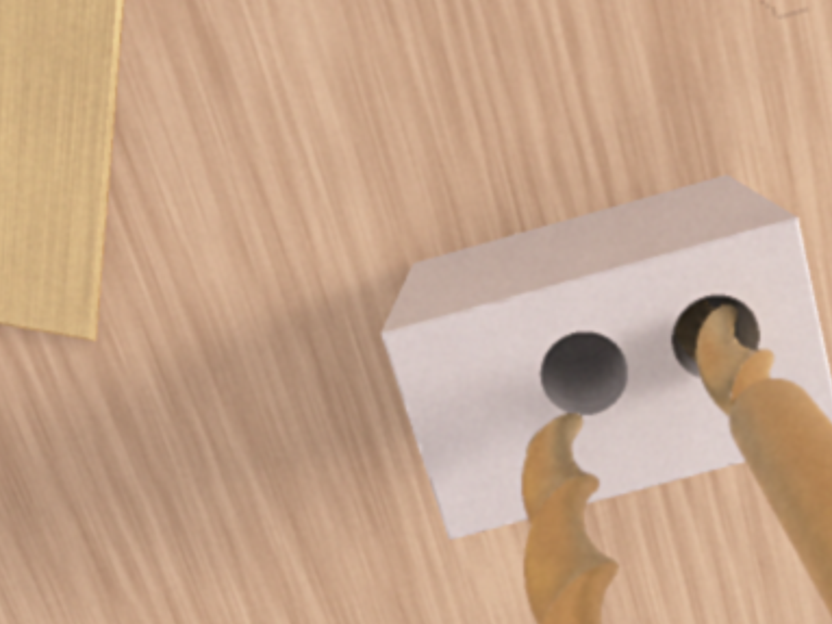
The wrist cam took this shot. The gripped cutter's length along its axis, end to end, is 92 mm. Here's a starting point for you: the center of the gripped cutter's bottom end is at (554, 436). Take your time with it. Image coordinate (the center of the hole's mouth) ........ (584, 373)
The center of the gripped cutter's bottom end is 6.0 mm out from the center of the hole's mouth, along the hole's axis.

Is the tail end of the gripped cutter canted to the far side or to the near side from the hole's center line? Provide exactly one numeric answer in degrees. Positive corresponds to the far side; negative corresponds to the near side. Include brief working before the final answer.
If it were straight, the gripped cutter would be seen about 20° from end-on
It's seen about 18° from end-on
Its tail end leans 20 - 18 = 2° to the near side, so its leading end points to the far side
Answer: -2
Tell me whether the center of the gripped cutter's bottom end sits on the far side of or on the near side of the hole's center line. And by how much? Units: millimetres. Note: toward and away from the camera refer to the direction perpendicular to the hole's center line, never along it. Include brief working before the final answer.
Leading end at (554, 436), hole at (584, 373)
Gap along the axis ≈ 6.0 mm
Pushed straight in, it lands at (552, 419)
Its miss has a component of 39.8 px to the far side
Scale that way ≈ 8.45 px/mm
Offset = 39.8 / 8.45 = 4.7 mm
Answer: far side, 4.7 mm
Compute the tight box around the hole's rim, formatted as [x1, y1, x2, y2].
[540, 331, 627, 415]
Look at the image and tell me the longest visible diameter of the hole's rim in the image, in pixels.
88 px
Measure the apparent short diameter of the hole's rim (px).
84 px
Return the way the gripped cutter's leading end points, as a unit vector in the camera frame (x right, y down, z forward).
[-0.02, -0.27, 0.96]
